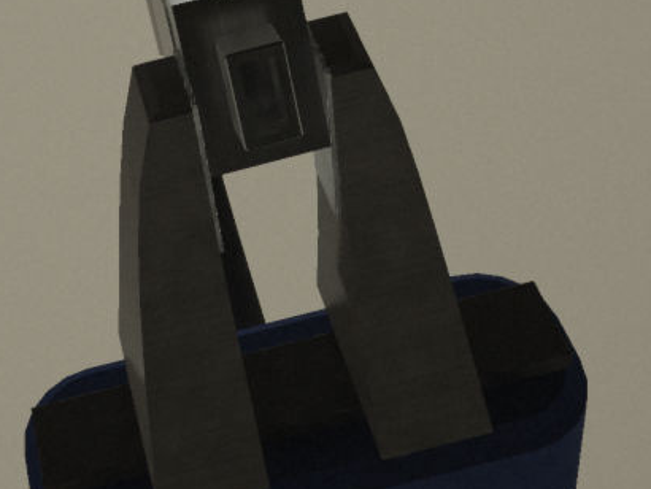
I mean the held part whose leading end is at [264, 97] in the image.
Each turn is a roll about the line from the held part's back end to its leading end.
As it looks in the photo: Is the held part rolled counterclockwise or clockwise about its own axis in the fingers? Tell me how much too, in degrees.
0 degrees
